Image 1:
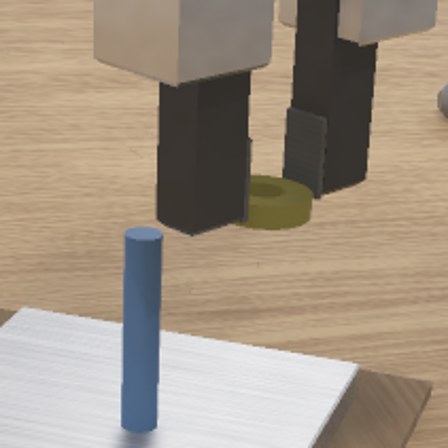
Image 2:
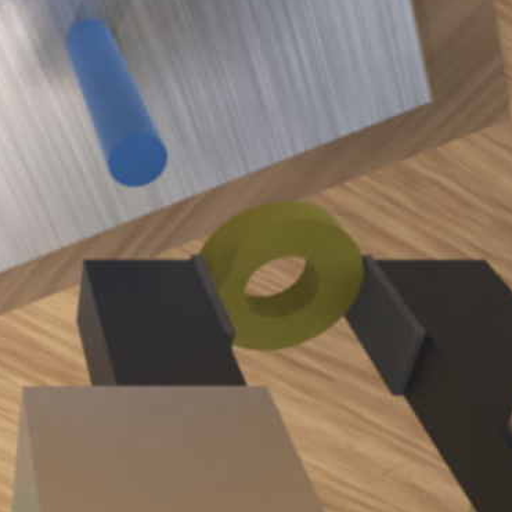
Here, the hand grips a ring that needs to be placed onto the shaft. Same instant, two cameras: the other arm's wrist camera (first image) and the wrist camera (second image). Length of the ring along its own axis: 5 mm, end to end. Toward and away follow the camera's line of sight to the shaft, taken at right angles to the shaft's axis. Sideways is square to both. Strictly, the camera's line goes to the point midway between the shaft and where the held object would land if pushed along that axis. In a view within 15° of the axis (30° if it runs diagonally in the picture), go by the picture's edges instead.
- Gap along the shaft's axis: 4 mm
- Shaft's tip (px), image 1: (143, 233)
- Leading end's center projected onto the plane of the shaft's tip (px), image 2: (260, 250)
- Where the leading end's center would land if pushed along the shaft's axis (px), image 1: (258, 232)
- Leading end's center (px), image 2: (269, 266)
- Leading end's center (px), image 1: (259, 213)
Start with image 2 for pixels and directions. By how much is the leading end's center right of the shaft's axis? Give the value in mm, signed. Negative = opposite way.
+9
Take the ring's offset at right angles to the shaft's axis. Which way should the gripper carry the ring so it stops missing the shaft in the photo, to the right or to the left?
It should carry it to the left.
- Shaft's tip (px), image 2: (137, 161)
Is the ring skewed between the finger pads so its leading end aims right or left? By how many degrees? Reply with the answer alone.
Left, 2°
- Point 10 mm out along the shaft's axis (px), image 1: (144, 184)
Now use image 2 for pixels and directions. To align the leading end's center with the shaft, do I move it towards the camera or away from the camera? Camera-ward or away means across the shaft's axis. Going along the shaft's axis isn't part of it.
Towards
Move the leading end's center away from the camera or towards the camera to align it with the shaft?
Towards
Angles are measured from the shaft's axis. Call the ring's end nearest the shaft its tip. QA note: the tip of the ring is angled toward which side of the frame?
Left
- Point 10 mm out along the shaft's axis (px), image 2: (153, 200)
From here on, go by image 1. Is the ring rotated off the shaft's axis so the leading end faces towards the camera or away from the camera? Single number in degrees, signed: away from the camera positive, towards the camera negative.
-2
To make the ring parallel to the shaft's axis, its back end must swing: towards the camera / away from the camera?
Towards
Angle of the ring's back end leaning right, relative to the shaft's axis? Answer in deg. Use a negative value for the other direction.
+2
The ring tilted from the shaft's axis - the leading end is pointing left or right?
Left
